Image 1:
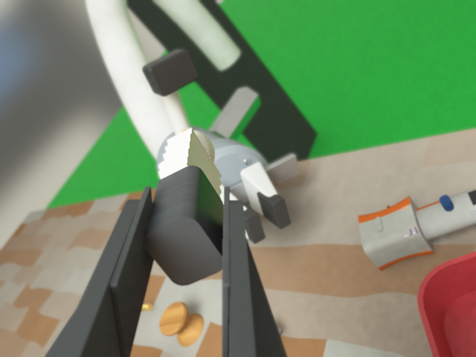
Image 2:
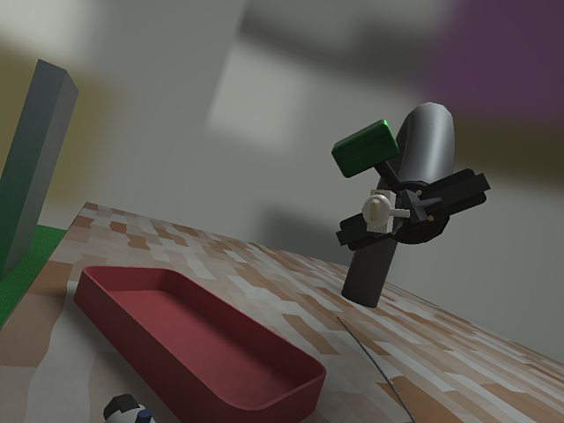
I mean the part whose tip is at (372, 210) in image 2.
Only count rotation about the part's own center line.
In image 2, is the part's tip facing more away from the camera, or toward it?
toward

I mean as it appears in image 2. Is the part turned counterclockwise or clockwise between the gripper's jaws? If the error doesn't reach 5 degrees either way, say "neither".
clockwise

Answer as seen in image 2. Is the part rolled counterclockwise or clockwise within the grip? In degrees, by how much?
28.6 degrees clockwise

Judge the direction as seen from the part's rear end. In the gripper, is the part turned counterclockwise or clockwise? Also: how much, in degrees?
28.6 degrees counterclockwise
